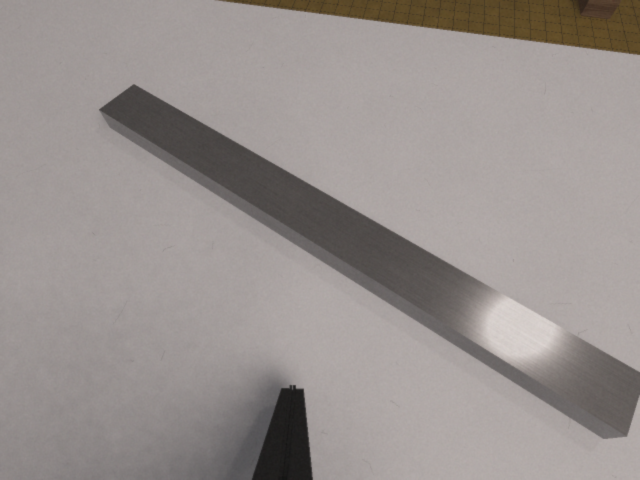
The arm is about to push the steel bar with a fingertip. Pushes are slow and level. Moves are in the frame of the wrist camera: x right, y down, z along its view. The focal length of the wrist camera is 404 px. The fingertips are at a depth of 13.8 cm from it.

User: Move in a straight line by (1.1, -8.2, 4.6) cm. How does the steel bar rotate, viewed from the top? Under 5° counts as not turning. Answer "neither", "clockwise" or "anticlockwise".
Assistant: neither

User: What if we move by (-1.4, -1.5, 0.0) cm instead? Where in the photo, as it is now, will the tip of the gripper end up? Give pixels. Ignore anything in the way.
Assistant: (252, 361)
